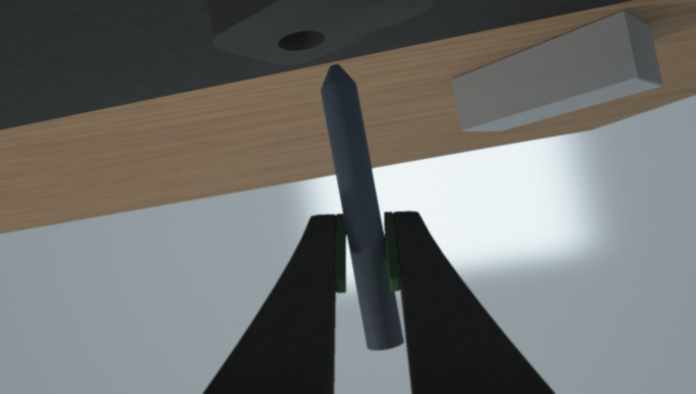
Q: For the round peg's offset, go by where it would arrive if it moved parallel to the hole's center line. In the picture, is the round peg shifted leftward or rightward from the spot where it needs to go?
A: It's shifted rightward.

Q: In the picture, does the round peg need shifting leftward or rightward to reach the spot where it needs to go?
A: It needs shifting leftward.

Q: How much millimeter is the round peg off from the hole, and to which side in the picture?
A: 6 mm to the right

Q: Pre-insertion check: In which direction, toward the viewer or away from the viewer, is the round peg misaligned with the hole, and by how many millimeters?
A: Away from the viewer, 2 mm

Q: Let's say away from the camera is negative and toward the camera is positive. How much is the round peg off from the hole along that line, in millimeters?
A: -2 mm
